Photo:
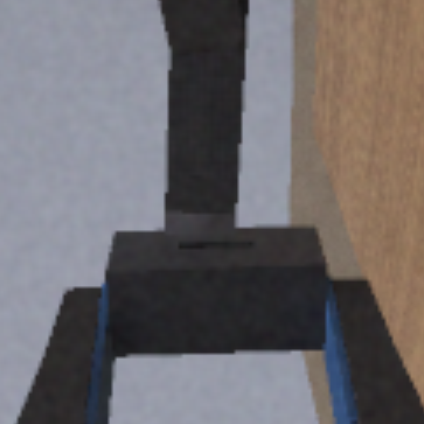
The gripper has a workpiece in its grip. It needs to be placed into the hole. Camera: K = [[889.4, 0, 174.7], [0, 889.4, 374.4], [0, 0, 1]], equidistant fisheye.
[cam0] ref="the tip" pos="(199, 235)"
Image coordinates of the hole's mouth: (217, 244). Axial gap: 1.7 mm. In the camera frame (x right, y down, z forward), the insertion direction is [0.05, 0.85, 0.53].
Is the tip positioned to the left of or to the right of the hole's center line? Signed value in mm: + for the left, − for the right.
2.8

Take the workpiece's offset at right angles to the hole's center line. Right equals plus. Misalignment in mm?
-2.8 mm

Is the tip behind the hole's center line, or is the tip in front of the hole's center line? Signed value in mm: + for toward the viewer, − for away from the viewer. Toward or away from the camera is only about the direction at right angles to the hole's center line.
-0.2

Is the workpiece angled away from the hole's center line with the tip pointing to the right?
no

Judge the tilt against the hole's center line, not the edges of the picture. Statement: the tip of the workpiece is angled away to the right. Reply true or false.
false
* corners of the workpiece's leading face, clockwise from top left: (164, 232), (234, 235), (235, 237), (164, 235)
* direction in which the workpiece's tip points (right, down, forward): [-0.03, 0.86, 0.50]
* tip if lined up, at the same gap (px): (217, 234)
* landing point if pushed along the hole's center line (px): (200, 244)
